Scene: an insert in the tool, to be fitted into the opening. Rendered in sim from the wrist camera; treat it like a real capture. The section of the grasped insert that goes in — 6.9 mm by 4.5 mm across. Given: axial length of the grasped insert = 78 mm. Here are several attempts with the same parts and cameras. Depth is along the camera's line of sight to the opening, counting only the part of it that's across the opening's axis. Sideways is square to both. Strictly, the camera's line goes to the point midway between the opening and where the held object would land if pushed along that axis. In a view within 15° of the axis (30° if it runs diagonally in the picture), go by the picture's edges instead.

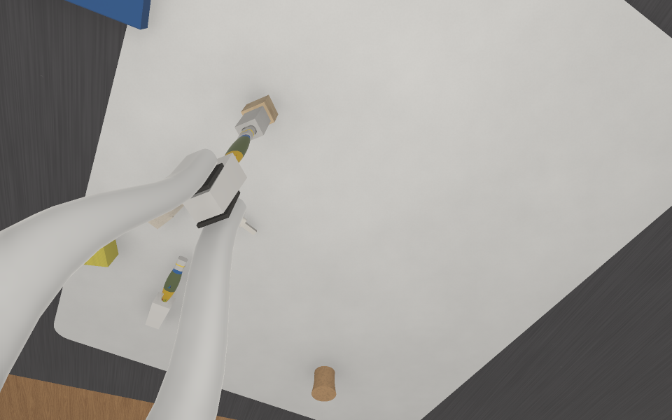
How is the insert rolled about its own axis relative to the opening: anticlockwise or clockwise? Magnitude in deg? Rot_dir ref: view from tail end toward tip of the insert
0°

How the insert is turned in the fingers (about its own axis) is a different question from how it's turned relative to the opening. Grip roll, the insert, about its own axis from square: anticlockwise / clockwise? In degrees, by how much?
0°

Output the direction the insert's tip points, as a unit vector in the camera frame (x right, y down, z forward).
[0.01, -0.51, 0.86]

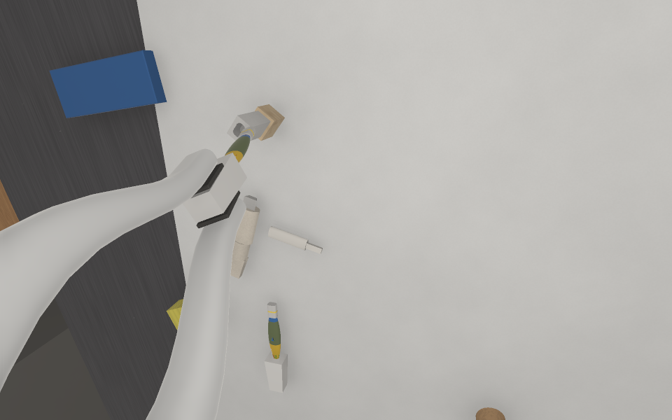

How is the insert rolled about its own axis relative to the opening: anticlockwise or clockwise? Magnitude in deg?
31° clockwise

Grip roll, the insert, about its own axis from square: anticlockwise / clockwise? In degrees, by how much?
0°

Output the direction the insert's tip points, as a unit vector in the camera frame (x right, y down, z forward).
[0.01, -0.51, 0.86]

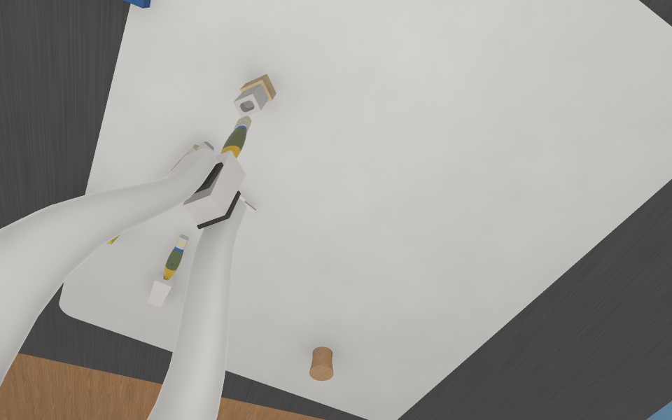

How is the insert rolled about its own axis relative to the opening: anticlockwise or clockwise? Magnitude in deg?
0°

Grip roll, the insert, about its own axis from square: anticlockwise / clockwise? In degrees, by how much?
0°

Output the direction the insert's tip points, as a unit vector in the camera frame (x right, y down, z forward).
[-0.01, -0.59, 0.81]

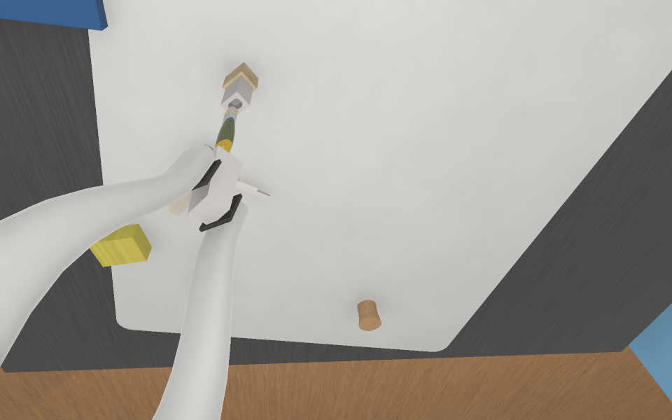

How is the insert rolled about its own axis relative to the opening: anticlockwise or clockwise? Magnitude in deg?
7° anticlockwise

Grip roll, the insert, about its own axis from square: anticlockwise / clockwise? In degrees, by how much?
20° anticlockwise

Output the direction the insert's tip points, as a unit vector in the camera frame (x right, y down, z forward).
[-0.11, -0.64, 0.76]

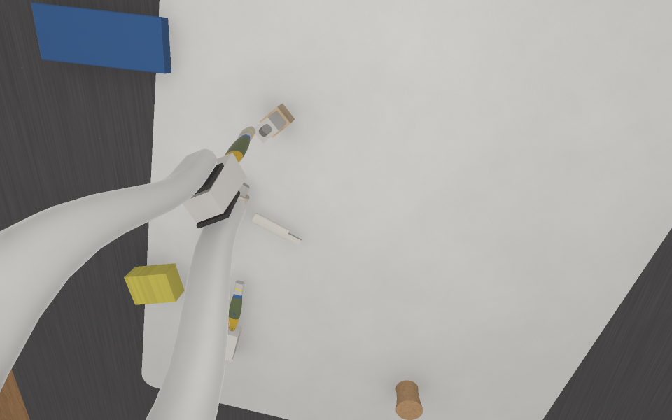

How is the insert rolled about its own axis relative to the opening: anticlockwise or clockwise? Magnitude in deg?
16° clockwise

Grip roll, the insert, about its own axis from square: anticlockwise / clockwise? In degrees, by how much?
0°

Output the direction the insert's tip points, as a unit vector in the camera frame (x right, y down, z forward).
[0.01, -0.51, 0.86]

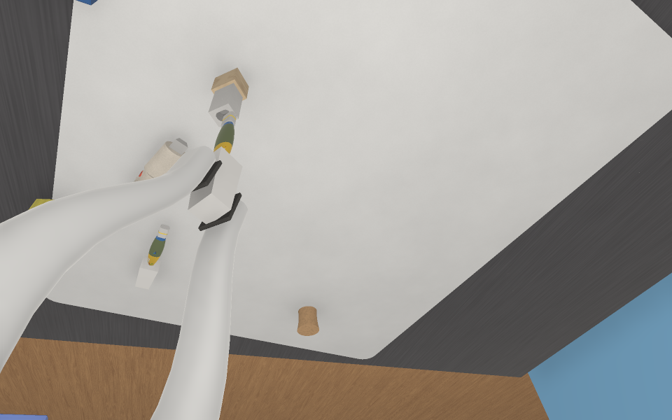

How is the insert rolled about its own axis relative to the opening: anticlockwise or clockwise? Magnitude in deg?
12° anticlockwise

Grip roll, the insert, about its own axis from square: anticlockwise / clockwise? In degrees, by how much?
13° anticlockwise

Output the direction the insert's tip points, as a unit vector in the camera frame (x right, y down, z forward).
[-0.13, -0.61, 0.79]

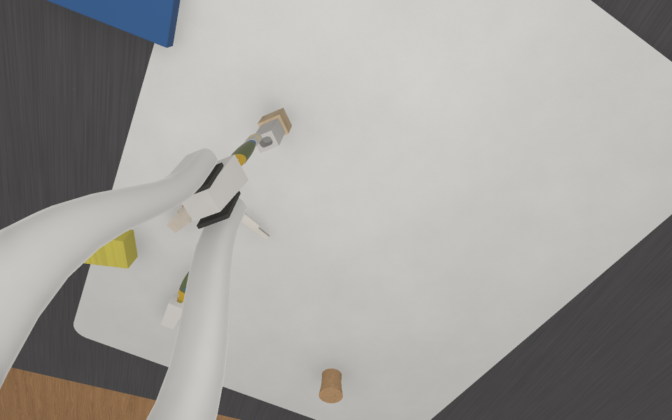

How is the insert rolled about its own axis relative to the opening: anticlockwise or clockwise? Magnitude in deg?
0°

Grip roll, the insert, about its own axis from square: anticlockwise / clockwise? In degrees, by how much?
0°

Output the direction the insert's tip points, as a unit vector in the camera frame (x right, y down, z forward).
[0.06, -0.47, 0.88]

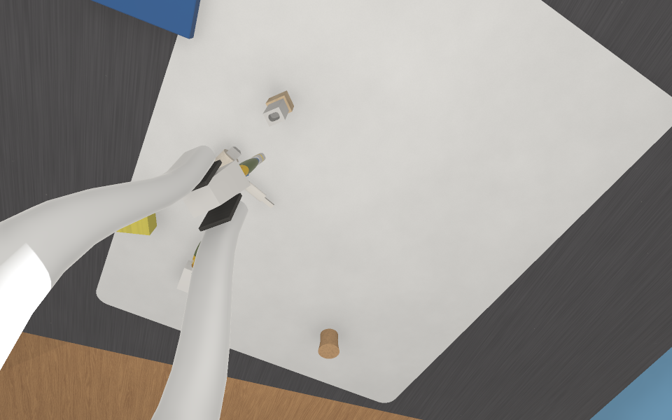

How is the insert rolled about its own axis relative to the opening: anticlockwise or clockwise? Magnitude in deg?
4° anticlockwise

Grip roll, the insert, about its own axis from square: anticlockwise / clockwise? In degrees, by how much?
4° anticlockwise

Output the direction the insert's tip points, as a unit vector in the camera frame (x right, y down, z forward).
[0.07, -0.31, 0.95]
